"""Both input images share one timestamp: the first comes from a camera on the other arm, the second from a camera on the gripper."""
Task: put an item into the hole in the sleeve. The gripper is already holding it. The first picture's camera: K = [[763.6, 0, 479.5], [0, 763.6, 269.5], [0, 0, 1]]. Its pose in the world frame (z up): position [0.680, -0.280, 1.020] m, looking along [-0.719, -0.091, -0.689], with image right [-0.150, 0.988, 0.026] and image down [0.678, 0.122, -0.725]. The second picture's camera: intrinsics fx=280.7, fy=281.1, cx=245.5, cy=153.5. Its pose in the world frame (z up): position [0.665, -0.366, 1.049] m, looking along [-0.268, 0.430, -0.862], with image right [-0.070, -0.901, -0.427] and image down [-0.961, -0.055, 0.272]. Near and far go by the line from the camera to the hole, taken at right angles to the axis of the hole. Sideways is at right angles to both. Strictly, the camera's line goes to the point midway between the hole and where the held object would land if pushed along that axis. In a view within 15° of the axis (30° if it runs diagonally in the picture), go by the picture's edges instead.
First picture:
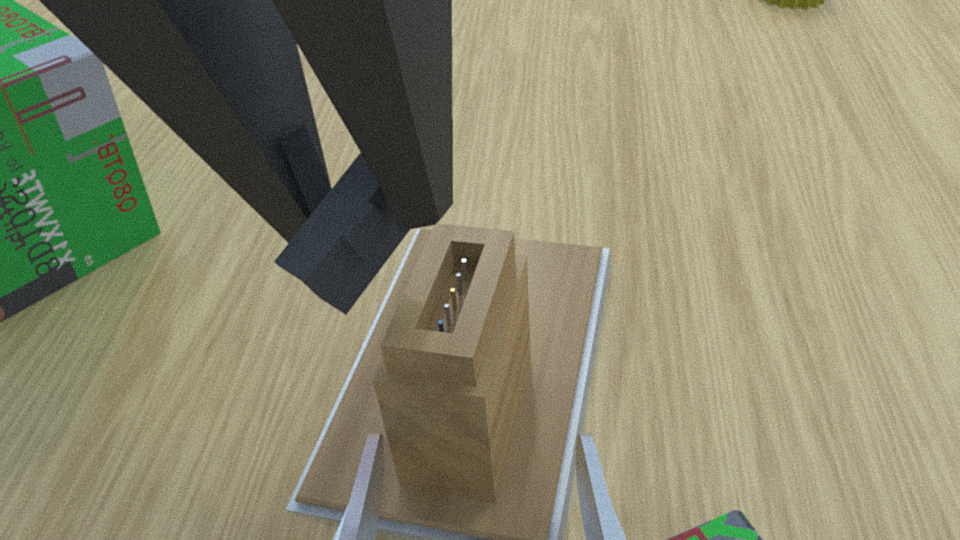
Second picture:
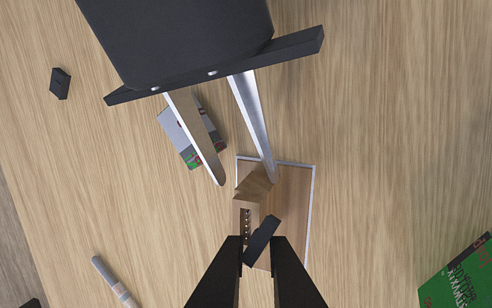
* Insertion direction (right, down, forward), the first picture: [0.07, 0.74, 0.67]
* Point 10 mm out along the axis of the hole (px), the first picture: [446, 242]
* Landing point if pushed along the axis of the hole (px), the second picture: [268, 229]
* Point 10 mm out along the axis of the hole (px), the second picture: [239, 236]
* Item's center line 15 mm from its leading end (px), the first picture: [341, 214]
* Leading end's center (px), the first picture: [373, 254]
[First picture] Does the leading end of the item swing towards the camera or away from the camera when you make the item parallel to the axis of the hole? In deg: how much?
Towards, 20°
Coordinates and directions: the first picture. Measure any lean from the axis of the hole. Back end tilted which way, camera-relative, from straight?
Toward the camera.
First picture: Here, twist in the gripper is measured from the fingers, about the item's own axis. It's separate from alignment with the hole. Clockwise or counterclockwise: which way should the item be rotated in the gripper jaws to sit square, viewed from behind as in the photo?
Counterclockwise
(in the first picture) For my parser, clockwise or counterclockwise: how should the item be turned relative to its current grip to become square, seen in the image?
counterclockwise
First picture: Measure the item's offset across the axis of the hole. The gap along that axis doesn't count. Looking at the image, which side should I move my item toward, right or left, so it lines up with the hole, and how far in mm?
Right, 13.2 mm
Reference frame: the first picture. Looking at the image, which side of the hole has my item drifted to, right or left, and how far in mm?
Left, 13.2 mm
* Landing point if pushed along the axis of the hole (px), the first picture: [379, 282]
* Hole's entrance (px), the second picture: [245, 227]
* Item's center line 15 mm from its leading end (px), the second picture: [259, 241]
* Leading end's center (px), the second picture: [264, 236]
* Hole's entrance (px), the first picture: [451, 284]
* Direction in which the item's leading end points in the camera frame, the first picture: [0.22, 0.42, 0.88]
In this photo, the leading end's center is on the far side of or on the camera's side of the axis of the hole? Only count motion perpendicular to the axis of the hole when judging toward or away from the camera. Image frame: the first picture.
Far side
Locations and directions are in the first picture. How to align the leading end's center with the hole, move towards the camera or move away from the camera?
Towards
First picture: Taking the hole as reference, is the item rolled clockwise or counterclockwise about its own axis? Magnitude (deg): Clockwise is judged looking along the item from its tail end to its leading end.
Clockwise, 25°
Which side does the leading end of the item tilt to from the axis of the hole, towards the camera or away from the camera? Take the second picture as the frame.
Away
